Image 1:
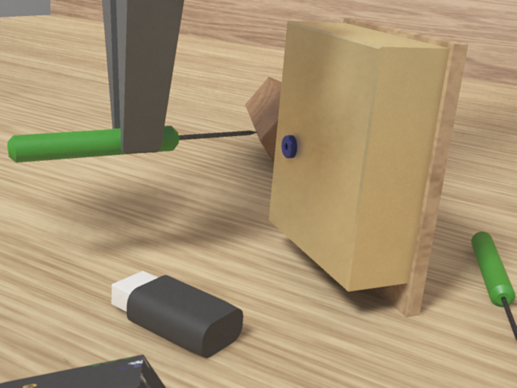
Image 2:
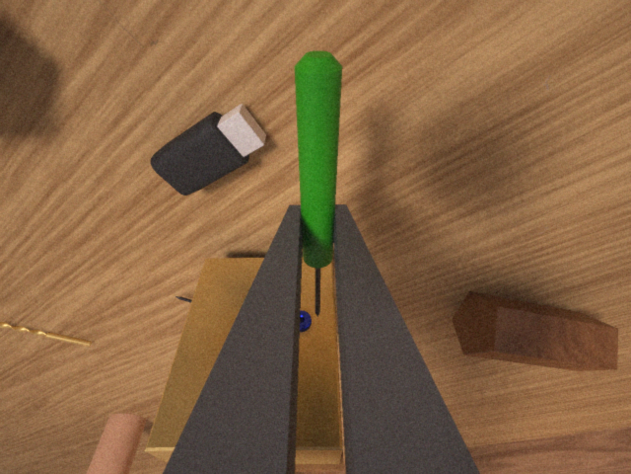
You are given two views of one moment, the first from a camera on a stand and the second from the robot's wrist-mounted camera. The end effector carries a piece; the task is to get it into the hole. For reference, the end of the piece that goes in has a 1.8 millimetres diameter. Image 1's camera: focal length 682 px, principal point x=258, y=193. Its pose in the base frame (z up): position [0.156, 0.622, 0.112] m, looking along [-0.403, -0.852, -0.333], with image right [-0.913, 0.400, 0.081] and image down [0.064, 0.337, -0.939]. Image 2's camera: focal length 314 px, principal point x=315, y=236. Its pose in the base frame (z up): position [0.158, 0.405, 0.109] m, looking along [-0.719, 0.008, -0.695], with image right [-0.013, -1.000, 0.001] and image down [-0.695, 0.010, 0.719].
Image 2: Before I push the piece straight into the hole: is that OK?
Not yet. Tilt the piece's back end 2° nearer to the camera, pivoting on its tip. Shift the piece 6.5 mm to the left and 4.2 mm further from the camera. Then guide it straight in.
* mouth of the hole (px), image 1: x=285, y=146
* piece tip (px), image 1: x=257, y=132
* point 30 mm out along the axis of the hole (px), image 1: x=206, y=149
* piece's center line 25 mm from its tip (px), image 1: x=190, y=136
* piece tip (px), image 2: x=317, y=316
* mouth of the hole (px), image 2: x=300, y=319
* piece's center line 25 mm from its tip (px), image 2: x=317, y=271
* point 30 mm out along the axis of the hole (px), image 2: x=296, y=272
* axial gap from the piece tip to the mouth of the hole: 8.6 mm
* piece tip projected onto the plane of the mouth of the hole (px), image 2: x=317, y=328
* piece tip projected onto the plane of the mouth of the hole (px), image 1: x=278, y=131
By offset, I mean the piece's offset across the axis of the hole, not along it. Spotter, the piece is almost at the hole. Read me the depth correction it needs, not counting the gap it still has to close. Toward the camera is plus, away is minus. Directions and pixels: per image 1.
+5.4 mm
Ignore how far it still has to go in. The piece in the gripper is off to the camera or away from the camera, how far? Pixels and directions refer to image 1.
Away from the camera, 5.4 mm.
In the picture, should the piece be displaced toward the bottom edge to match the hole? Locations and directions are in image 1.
Yes
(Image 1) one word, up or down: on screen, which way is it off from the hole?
up
